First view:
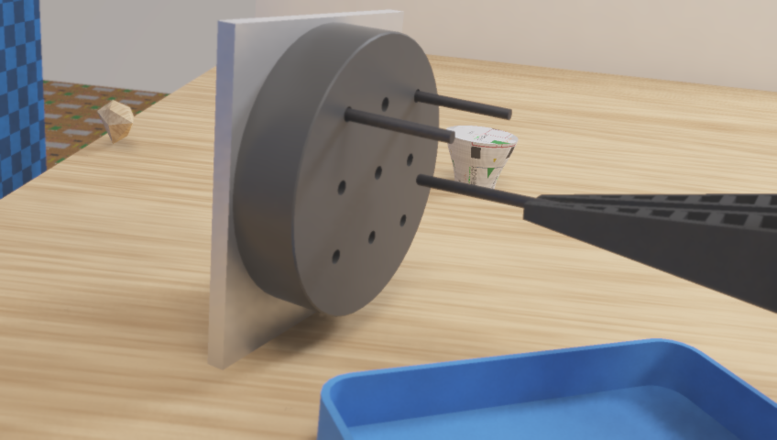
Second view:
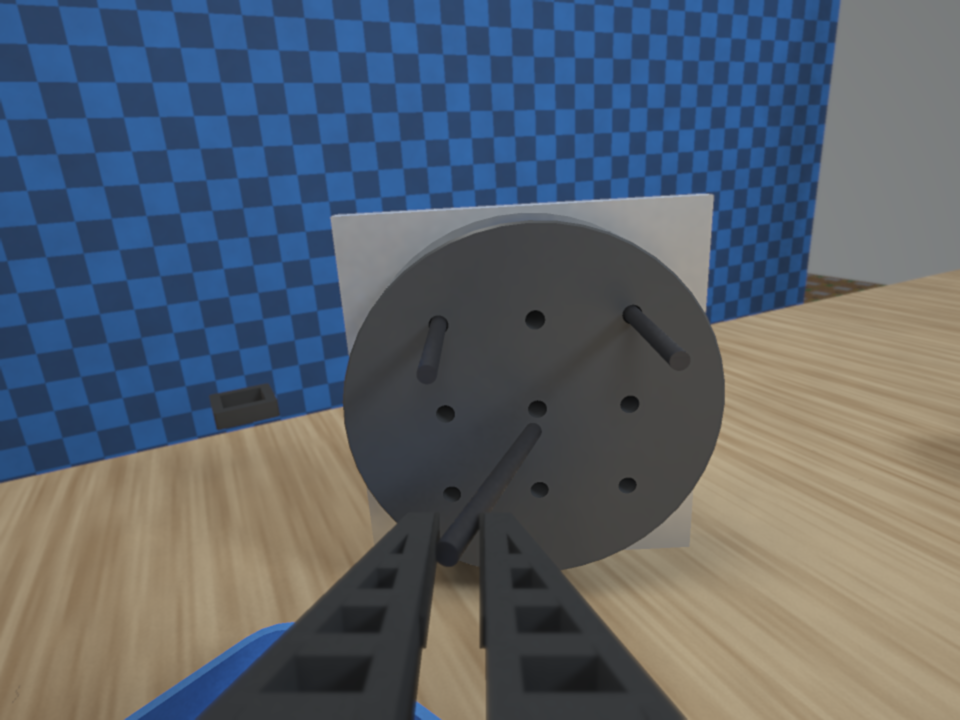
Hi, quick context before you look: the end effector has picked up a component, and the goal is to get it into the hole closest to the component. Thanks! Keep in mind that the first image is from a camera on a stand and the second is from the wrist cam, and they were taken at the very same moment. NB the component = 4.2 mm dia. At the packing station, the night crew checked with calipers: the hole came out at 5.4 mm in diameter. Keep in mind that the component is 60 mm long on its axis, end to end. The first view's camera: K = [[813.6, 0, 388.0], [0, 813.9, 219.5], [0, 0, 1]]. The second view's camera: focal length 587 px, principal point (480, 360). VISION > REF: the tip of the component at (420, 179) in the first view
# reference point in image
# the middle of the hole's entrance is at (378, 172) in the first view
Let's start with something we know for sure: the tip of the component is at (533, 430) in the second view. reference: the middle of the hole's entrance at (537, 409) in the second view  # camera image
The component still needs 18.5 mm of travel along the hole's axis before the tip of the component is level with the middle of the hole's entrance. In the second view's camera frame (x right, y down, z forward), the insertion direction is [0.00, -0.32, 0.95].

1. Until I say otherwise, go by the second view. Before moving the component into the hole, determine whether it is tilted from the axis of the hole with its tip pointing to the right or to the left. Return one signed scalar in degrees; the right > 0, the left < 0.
16.1
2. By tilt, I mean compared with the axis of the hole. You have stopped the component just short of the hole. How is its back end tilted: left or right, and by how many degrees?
Left, 16.1°
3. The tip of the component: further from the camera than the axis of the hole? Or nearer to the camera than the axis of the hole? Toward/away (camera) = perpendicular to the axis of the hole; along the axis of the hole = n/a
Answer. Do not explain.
nearer
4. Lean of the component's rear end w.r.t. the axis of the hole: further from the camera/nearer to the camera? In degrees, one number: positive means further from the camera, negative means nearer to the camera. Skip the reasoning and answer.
-10.6
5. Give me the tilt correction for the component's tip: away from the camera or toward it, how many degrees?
Toward the camera, 10.6°
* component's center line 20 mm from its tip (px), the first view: (462, 188)
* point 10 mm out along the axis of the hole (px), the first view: (402, 178)
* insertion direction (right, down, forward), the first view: [-0.87, -0.24, 0.42]
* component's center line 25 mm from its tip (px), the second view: (506, 468)
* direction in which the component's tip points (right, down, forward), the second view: [0.31, -0.20, 0.93]
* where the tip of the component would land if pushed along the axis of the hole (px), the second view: (527, 402)
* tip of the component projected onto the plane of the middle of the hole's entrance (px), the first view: (375, 168)
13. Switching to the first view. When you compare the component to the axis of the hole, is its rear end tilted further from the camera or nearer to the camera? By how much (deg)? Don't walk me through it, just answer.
19.1° nearer
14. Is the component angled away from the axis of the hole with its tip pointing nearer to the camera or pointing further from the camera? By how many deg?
19.1° further
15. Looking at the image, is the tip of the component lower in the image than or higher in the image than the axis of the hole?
higher
